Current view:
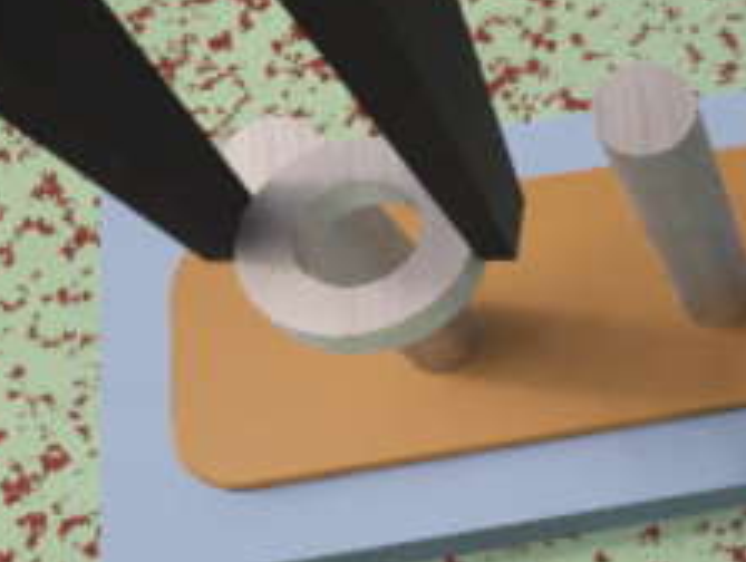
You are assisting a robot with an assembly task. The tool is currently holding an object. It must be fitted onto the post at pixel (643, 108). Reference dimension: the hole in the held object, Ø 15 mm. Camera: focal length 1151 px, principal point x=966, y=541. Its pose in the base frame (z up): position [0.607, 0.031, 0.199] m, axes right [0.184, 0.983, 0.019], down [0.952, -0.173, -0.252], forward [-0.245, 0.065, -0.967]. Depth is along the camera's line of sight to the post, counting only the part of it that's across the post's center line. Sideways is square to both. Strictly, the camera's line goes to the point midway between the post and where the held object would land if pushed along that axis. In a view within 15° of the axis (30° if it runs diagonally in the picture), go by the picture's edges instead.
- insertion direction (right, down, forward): [-0.02, 0.25, 0.97]
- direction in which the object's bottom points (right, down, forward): [-0.02, 0.35, 0.94]
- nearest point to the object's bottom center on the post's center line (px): x=634, y=86
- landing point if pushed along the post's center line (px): x=391, y=272

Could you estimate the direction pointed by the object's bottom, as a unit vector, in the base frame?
[0.10, -0.02, -0.99]

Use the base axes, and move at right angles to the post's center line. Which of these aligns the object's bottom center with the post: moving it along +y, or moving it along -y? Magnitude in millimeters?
+y, 33.5 mm

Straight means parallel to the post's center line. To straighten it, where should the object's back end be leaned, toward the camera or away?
It should be leaned toward the camera.

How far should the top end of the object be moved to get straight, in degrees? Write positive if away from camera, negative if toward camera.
-5°

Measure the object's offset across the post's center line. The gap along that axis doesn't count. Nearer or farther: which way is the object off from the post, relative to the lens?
Nearer

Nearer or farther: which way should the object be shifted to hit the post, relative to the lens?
Farther
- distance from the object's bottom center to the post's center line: 38.0 mm
